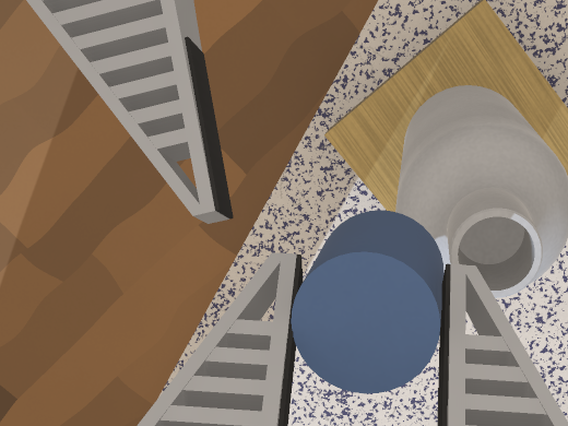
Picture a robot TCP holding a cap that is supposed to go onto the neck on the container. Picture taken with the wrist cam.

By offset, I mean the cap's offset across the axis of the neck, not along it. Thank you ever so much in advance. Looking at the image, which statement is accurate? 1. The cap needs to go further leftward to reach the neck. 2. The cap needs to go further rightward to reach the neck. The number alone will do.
2
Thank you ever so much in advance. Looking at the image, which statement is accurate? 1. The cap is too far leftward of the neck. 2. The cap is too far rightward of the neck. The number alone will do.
1
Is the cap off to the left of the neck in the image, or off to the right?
It's off to the left.
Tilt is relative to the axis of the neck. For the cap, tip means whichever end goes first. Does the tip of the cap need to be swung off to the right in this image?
No.
